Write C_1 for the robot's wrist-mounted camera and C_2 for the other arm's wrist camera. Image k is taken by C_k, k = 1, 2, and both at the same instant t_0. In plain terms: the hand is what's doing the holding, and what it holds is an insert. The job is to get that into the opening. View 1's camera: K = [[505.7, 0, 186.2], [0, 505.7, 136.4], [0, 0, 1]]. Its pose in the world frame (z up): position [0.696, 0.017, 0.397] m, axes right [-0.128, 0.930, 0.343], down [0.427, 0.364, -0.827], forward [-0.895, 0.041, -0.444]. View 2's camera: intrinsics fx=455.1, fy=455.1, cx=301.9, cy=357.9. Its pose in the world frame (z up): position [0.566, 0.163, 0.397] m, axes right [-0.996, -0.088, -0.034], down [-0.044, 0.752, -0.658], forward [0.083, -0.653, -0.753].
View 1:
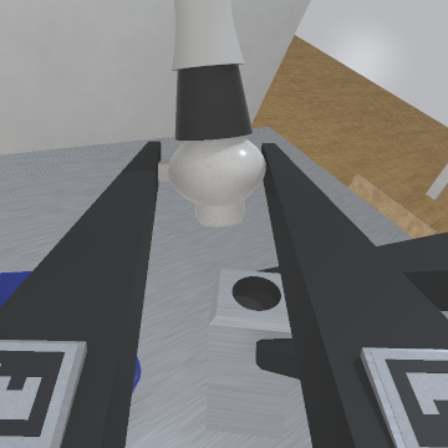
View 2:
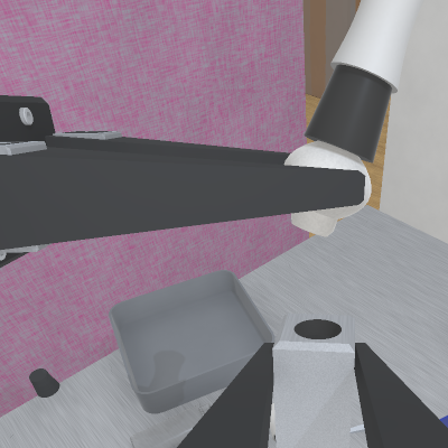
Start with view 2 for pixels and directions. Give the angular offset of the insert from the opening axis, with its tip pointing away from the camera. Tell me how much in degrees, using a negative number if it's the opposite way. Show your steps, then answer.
If it were straight, the insert would be seen about 77° from end-on
It's seen about 84° from end-on
Its rear end leans 84 - 77 = 7° away from the camera, so its tip points towards the camera
Answer: -7
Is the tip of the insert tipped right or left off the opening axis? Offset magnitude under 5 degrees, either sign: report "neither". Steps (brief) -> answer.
Tip at (309, 229)
50 mm back along its center line: (374, 50)
If it were straight, that would be at (311, 32)
The difference has a component of 64.6 px right
At about 3.8 px/mm, that's 64.6 / 3.8 = 17.0 mm
Its rear end leans asin(17.0 / 50) = 20° that way, so its tip points left
Answer: left
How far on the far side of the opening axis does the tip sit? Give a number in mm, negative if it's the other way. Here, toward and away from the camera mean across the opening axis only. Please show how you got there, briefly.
View 2: tip at (309, 229), opening at (317, 328)
View 1: tip at (220, 220), opening at (256, 292)
Let g be the gap along the axis, d the offset away from view 2's camera, and s the offset to the right in view 2
s ≈ -2.9 mm
In view 2 it looks 30.6 mm out along the axis: 0.91 g + 0.42 d = 30.6
In view 1 it looks -11.4 mm across the axis (right is positive): -0.99 d - 0.12 s = -11.4
Solving: g = 28.1 mm, d = 11.9 mm
Answer: 11.9
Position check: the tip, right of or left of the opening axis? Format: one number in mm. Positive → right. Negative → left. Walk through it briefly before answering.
Tip at (309, 229), opening at (317, 328)
Gap along the axis ≈ 28.2 mm
Pushed straight in, it lands at (309, 314)
Its miss has a component of 8.7 px left
Scale that way ≈ 3.05 px/mm
Offset = 8.7 / 3.05 = 2.9 mm
Answer: -2.9
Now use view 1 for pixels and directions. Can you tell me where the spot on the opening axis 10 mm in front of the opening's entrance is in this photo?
(258, 267)
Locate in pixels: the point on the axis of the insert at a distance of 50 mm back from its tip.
(205, 41)
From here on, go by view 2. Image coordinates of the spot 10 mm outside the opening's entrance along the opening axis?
(318, 299)
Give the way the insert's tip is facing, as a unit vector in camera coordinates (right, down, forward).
[-0.34, 0.87, 0.36]
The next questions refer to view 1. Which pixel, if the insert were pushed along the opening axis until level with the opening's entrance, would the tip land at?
(218, 297)
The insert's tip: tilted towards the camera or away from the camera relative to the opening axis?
towards
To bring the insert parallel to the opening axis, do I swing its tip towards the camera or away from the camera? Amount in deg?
away, 19 degrees
